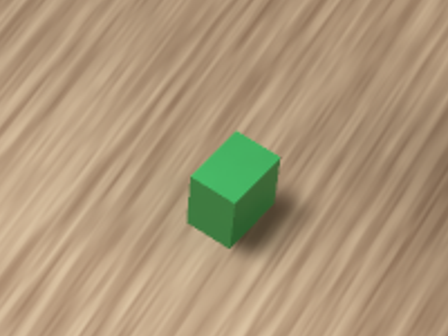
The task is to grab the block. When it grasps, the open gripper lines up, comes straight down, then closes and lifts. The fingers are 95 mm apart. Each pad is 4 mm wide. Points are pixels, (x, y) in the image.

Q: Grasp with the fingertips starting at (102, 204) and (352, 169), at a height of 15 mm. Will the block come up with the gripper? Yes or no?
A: Yes
